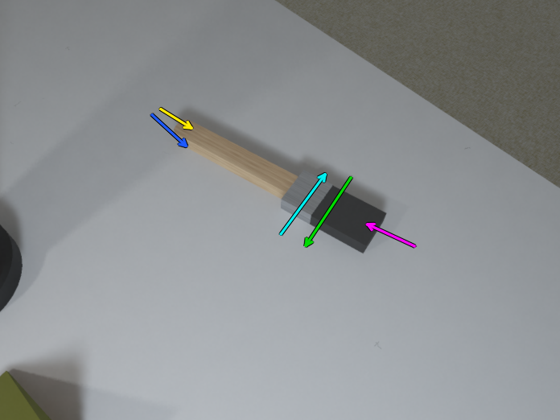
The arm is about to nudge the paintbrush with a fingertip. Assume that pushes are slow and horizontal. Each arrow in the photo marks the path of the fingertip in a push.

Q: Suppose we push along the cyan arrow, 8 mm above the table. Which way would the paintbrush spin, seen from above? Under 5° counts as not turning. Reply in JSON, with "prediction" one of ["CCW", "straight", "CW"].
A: {"prediction": "CCW"}

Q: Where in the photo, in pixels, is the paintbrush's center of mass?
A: (283, 184)

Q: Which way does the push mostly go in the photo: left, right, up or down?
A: up

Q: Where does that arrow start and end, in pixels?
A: From (280, 234) to (325, 174)
